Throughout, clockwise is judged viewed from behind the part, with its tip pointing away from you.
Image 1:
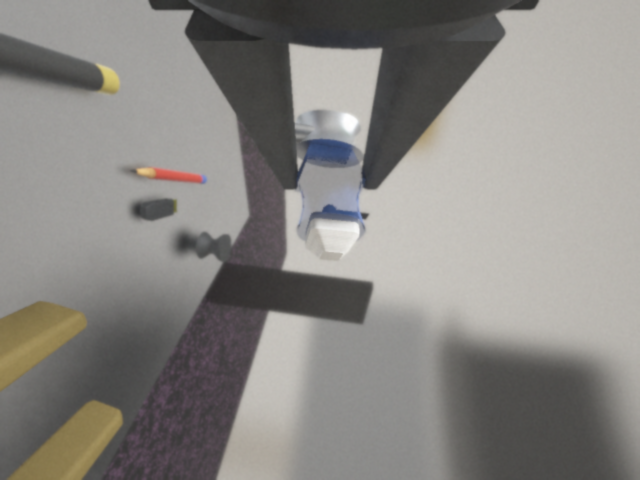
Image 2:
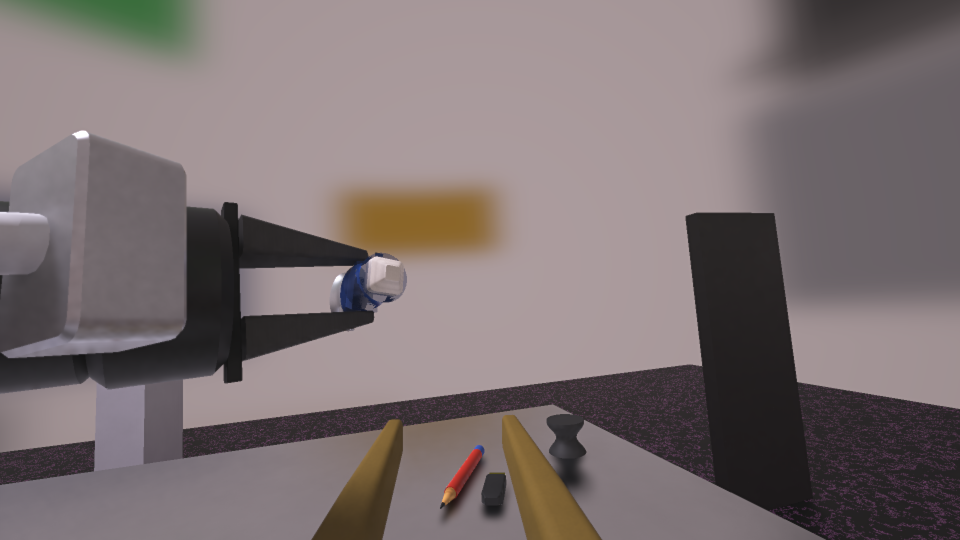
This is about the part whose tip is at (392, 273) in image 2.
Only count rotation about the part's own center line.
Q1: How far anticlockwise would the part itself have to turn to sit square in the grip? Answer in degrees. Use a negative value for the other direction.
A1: -10
